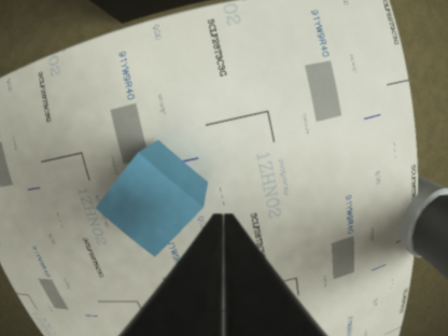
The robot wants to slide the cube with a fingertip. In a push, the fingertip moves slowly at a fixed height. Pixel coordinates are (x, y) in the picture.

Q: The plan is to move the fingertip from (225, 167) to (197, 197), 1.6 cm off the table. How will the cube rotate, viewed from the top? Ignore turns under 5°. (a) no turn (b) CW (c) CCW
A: b
